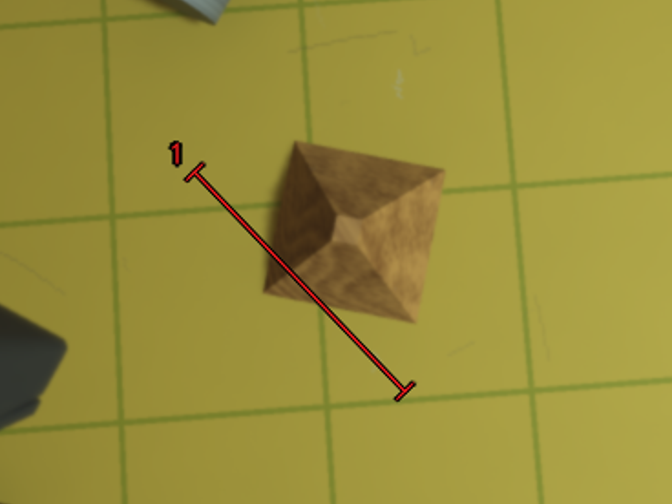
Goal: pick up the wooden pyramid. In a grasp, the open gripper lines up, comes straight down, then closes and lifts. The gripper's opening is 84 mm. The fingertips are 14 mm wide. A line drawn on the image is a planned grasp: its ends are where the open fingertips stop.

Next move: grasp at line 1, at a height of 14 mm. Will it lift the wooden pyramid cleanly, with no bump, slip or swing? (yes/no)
no
